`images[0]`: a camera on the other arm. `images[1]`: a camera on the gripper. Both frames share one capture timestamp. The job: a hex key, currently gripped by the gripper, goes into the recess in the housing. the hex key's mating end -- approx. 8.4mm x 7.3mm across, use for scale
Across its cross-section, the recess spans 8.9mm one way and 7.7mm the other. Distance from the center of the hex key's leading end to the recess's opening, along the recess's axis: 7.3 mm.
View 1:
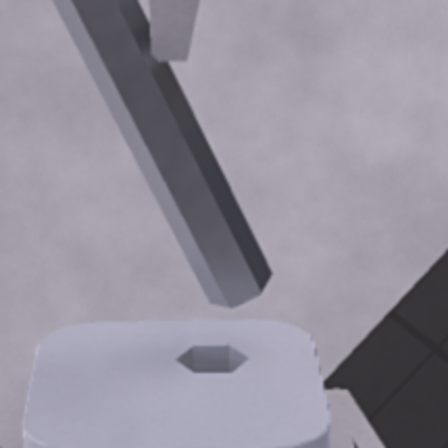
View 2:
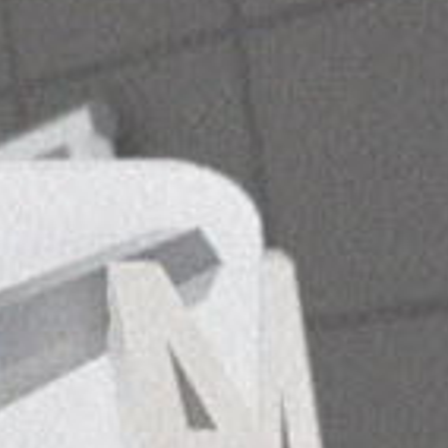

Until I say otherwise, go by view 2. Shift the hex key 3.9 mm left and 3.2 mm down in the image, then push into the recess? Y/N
No. Swing the hex key's back end 24.6° right and 2.7° up in the image, pivoting on its leading end. Turn it 4.9° clockwise, as seen from its back end. Then make that move, and push it straight in.
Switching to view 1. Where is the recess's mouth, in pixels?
(212, 359)
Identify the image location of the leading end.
(243, 291)
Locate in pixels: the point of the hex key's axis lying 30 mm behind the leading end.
(132, 73)
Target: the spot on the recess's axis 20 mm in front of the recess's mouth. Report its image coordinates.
(211, 201)
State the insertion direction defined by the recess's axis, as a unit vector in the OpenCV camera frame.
[0.02, 0.91, 0.40]
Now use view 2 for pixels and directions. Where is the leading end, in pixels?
(183, 263)
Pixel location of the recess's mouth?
(134, 288)
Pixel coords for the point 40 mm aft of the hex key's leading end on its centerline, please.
(35, 331)
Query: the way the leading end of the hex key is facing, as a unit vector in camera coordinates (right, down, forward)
[0.42, -0.07, 0.91]
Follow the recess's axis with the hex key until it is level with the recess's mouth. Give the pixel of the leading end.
(173, 256)
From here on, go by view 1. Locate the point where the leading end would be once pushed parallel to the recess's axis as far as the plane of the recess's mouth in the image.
(242, 347)
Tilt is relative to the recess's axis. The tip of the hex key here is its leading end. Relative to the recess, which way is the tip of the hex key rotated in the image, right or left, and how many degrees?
Right, 24.5 degrees
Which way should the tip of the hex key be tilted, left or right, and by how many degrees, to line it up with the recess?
Left, 24.5 degrees
